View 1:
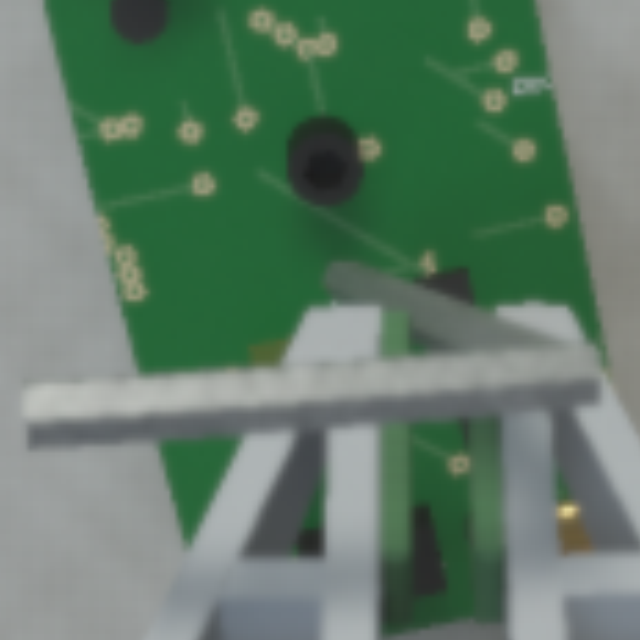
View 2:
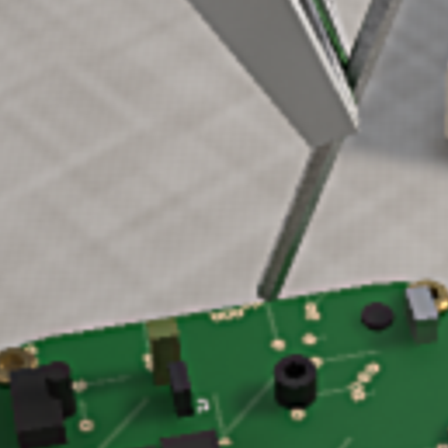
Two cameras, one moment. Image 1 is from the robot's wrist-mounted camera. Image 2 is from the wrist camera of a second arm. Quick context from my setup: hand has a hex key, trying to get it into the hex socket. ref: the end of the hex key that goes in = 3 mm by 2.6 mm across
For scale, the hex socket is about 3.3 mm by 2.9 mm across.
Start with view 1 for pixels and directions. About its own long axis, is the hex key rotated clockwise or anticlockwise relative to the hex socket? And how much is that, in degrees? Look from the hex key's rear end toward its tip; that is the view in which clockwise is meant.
Can't tell exactly from this view: somewhere between 25° clockwise and 7° anticlockwise. I'd look again from closer, or from another side.
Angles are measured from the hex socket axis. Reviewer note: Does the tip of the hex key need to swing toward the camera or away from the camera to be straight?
The tip needs to swing 16° toward the camera.
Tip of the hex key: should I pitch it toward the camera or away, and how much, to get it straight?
Toward, 16°
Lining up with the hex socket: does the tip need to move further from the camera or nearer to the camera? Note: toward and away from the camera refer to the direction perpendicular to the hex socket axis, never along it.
nearer
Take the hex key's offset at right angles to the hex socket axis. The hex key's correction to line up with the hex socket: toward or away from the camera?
Toward
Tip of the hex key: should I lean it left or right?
Right.
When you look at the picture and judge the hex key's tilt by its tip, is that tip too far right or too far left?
The tip is too far left.
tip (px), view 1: [343, 280]
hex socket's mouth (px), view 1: [325, 170]
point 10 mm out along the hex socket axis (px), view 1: [331, 215]
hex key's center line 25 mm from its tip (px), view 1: [404, 308]
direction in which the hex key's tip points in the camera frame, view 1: [-0.21, 0.09, 0.97]
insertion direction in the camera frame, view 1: [-0.11, -0.20, 0.97]
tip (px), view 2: [266, 293]
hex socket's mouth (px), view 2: [295, 370]
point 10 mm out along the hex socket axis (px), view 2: [292, 316]
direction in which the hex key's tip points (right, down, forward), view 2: [-0.29, 0.58, 0.76]
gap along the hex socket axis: 14.6 mm
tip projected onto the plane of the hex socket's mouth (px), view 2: [271, 374]
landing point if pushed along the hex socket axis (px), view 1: [333, 210]
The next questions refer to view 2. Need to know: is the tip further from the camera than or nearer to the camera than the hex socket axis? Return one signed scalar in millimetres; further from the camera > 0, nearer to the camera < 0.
-0.4
